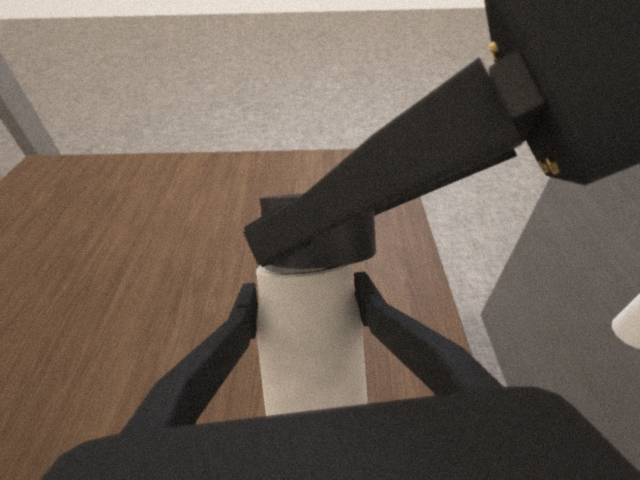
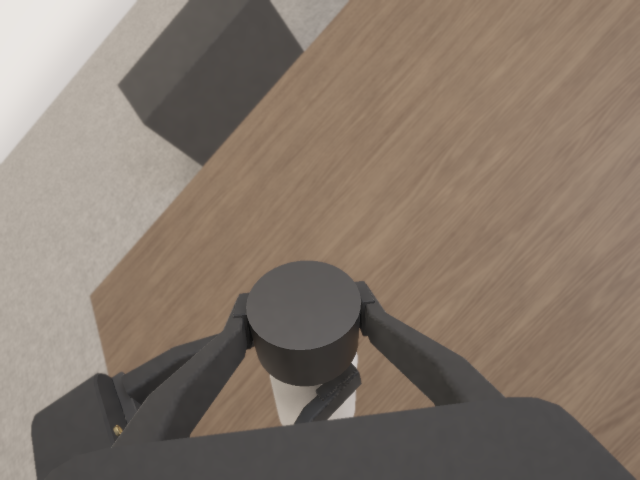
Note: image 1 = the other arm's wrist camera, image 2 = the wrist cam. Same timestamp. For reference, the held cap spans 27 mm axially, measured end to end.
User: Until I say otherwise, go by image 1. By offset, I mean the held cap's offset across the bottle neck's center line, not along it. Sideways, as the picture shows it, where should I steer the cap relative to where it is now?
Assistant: Further left
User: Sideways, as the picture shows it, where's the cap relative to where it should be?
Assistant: Too far right
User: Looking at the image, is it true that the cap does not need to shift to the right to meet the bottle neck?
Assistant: Yes
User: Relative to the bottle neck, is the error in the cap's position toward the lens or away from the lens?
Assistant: Toward the lens
